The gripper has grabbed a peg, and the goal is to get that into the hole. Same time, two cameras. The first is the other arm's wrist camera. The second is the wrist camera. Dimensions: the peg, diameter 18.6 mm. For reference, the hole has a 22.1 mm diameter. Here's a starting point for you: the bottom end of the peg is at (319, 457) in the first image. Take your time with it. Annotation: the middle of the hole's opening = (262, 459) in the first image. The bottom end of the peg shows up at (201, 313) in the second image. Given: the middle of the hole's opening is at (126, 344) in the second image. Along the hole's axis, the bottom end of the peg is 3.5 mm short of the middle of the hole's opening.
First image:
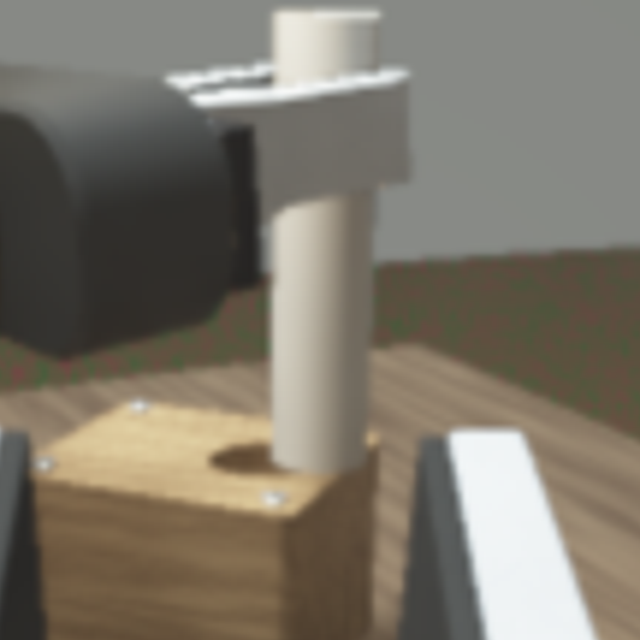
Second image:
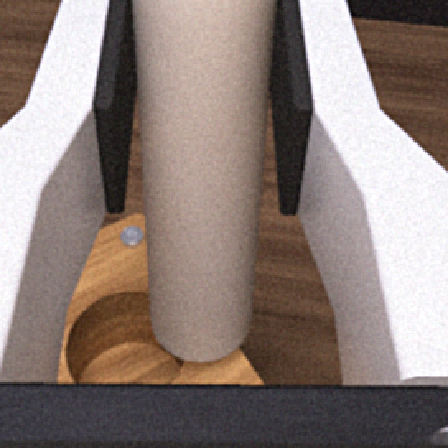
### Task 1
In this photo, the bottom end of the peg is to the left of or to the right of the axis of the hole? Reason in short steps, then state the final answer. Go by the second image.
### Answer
Tip at (201, 313), hole at (126, 344)
Gap along the axis ≈ 3.5 mm
Pushed straight in, it lands at (200, 324)
Its miss has a component of 74.9 px right
Scale that way ≈ 5.46 px/mm
Offset = 74.9 / 5.46 = 13.7 mm
Answer: Right
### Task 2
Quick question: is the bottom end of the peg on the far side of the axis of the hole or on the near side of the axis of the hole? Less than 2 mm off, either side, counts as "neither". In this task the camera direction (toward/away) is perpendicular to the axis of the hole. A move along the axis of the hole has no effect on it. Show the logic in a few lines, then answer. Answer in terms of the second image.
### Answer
The second image: tip at (201, 313), hole at (126, 344)
The first image: tip at (319, 457), hole at (262, 459)
Let g be the gap along the axis, d the offset away from the second image's camera, and s the offset to the right in the second image
s ≈ 13.7 mm
In the second image it looks 3.2 mm out along the axis: 0.52 g + 0.85 d - 0.08 s = 3.2
In the first image it looks 0.6 mm out along the axis: 0.95 g + 0.21 d - 0.24 s = 0.6
Solving: g = 3.4 mm, d = 2.9 mm
Answer: Far side
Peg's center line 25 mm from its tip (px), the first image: (322, 332)
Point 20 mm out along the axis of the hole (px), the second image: (120, 277)
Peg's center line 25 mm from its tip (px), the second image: (201, 225)
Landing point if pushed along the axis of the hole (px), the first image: (319, 474)
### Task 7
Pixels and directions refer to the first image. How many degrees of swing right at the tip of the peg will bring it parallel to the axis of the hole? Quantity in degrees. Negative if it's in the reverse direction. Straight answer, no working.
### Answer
0
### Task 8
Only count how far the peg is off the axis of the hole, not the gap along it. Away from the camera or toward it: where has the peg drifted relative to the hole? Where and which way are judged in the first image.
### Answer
Toward it
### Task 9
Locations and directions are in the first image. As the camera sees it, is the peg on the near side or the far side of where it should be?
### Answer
the near side
